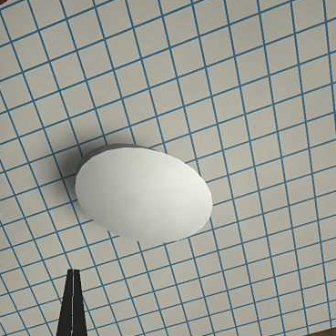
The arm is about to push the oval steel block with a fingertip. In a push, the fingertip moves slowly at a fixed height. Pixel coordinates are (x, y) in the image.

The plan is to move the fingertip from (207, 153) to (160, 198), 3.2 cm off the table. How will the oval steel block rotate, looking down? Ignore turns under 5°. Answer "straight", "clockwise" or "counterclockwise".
clockwise
